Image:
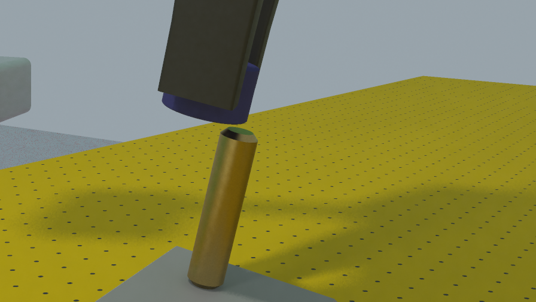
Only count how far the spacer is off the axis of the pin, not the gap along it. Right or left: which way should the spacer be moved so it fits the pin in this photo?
right
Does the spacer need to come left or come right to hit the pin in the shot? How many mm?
Right, 10.5 mm
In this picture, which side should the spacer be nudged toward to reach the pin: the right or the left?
It should be nudged toward the right.
